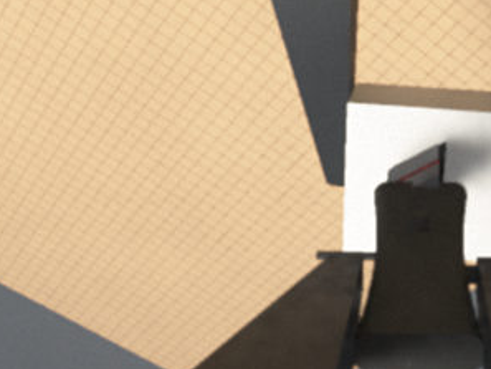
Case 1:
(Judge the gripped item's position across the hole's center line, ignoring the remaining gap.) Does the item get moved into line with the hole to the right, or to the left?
right
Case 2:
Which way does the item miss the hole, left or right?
left
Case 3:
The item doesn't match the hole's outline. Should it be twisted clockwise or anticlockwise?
clockwise
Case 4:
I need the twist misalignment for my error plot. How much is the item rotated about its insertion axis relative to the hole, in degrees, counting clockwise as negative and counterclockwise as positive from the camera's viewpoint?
3°
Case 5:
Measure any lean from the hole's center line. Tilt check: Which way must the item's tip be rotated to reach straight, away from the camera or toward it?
The tip must be rotated 2° away from the camera.
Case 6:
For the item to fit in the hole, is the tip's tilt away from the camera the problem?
No
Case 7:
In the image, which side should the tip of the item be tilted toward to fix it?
Right
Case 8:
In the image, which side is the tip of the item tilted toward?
Left
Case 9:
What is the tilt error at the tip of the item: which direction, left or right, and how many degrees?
Left, 2°
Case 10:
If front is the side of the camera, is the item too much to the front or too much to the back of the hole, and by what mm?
Too much to the front, 1 mm.
